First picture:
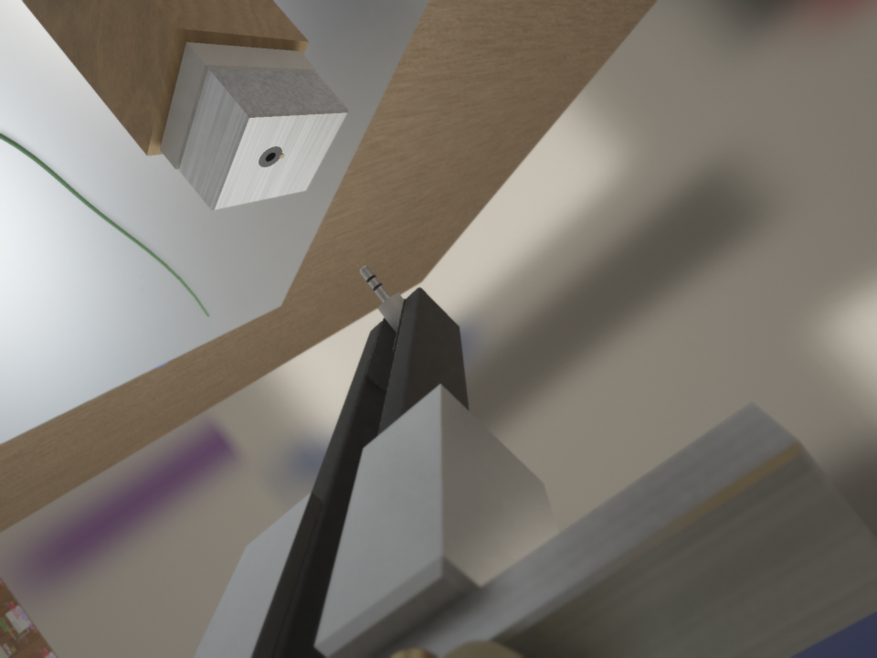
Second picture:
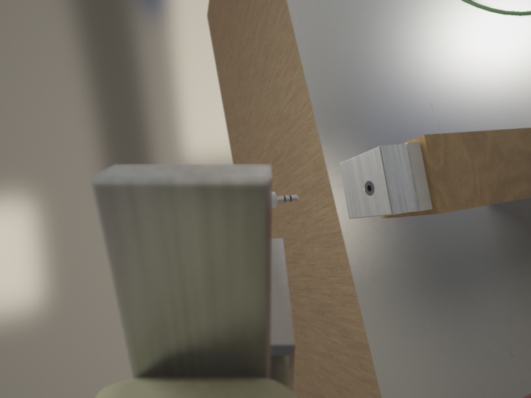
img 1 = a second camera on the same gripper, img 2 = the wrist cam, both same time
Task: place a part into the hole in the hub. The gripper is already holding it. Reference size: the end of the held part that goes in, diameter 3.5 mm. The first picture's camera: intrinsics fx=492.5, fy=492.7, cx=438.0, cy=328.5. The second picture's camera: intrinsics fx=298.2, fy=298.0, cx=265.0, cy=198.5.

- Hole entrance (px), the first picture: (270, 157)
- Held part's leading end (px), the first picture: (363, 268)
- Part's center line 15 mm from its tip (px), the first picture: (390, 303)
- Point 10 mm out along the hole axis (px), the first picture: (288, 178)
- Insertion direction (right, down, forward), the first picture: [-0.64, -0.76, 0.08]
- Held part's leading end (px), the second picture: (297, 197)
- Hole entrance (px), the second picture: (369, 188)
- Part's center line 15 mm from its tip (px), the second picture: (272, 200)
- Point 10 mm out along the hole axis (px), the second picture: (356, 190)
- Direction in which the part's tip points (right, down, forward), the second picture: [0.94, -0.08, 0.34]
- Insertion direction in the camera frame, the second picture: [0.94, -0.12, 0.32]
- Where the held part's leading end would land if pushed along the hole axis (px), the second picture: (369, 188)
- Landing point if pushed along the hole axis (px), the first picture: (270, 156)

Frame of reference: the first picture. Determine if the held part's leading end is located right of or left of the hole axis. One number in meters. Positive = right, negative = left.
0.0000

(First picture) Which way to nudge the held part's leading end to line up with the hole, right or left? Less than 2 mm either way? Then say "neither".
neither

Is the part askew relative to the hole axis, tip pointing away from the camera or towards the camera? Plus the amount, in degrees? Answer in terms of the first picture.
0 degrees
